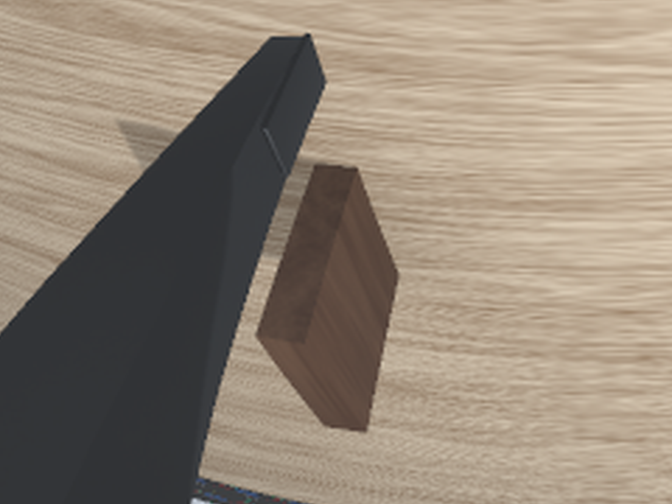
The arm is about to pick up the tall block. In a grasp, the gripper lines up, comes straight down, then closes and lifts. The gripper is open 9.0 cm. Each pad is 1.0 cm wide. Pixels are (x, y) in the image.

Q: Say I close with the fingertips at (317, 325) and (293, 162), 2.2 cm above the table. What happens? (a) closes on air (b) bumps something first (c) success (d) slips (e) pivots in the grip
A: d
